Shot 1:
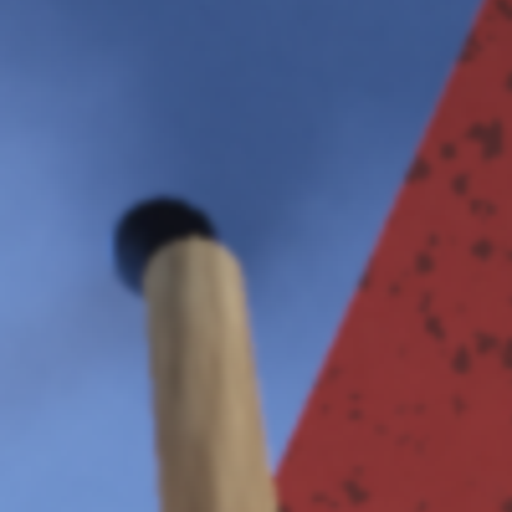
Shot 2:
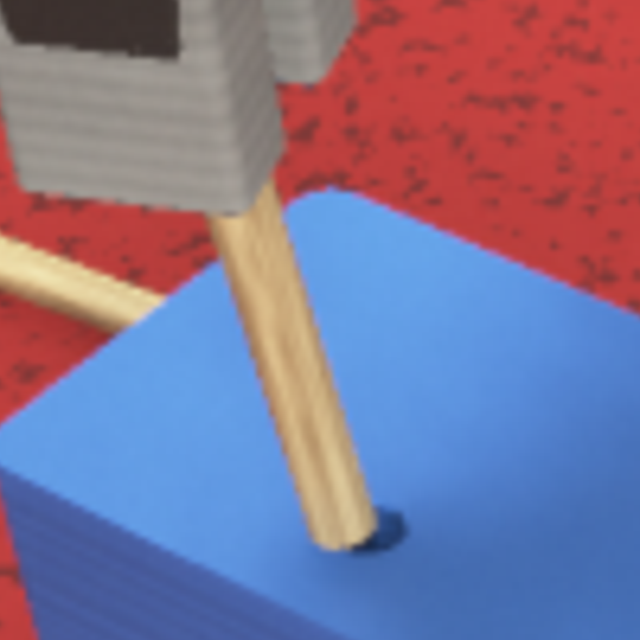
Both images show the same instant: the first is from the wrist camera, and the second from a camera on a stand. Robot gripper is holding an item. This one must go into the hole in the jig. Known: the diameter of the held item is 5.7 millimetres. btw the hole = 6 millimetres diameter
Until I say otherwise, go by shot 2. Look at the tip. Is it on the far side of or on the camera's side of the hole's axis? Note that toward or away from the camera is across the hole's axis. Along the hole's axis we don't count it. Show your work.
Shot 2: tip at (342, 524), hole at (369, 527)
Shot 1: tip at (193, 284), hole at (163, 249)
Let g be the gap along the axis, d the offset away from shot 2's camera, and s the offset to the right in shot 2
s ≈ -2.2 mm
In shot 2 it looks 0.6 mm out along the axis: 0.75 g + 0.66 d = 0.6
In shot 1 it looks 1.9 mm across the axis (right is positive): -0.86 d - 0.51 s = 1.9
Solving: g = 1.6 mm, d = -0.9 mm
Final answer: camera's side
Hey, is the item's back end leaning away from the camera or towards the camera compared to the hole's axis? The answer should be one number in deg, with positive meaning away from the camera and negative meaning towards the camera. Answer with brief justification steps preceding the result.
Tip at (342, 524)
30 mm back along its center line: (255, 249)
If it were straight, that would be at (293, 236)
The difference has a component of 5.6 px towards the camera
At about 7.83 px/mm, that's 5.6 / 7.83 = 0.7 mm
Its back end leans asin(0.7 / 30) = 1° that way, so its tip points away from the camera
Final answer: -1
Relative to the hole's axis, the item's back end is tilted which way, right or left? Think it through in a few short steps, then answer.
Tip at (342, 524)
30 mm back along its center line: (255, 249)
If it were straight, that would be at (293, 236)
The difference has a component of 39.8 px left
At about 13.2 px/mm, that's 39.8 / 13.2 = 3.0 mm
Its back end leans asin(3.0 / 30) = 6° that way, so its tip points right
Final answer: left
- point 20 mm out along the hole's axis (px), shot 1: (151, 372)
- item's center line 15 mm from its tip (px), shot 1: (205, 399)
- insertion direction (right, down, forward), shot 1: [0.00, -0.32, 0.95]
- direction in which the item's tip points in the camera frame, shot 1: [-0.06, -0.39, 0.92]
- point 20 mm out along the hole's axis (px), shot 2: (339, 342)
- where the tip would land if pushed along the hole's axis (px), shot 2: (344, 539)
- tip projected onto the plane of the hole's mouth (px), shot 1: (193, 275)
